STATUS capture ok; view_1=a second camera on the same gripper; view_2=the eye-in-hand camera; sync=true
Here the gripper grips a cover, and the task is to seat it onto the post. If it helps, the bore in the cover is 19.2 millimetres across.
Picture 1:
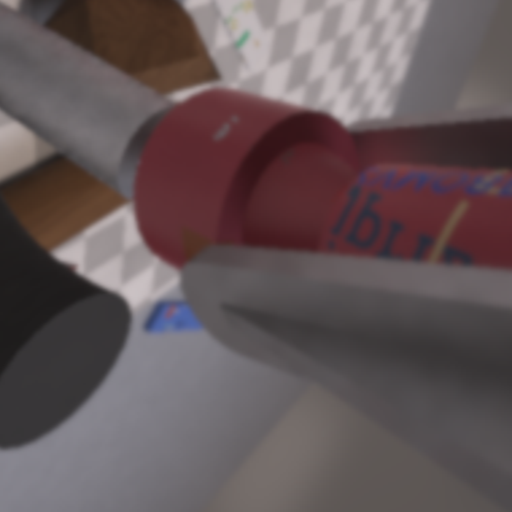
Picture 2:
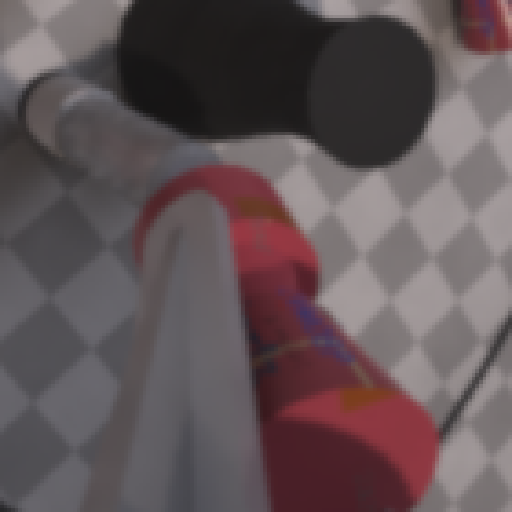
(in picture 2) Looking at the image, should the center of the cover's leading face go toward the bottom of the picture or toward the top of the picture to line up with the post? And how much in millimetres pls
up, 5 mm
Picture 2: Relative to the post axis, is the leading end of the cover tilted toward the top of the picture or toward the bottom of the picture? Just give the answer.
up
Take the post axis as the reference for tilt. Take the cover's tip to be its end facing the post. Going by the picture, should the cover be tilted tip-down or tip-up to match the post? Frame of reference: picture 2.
tip-down
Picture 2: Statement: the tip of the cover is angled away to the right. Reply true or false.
true
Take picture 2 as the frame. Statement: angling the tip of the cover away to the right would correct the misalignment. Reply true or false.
false
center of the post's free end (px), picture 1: (166, 159)
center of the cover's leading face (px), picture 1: (210, 178)
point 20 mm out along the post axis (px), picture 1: (254, 215)
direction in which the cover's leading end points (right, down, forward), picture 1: [-0.72, -0.25, 0.65]
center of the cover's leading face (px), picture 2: (209, 231)
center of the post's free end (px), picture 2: (191, 190)
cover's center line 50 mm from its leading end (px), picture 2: (306, 438)
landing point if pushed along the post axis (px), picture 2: (183, 213)
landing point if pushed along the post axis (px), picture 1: (157, 145)
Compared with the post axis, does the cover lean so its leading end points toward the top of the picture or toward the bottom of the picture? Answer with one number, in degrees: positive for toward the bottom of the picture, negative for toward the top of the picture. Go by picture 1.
7
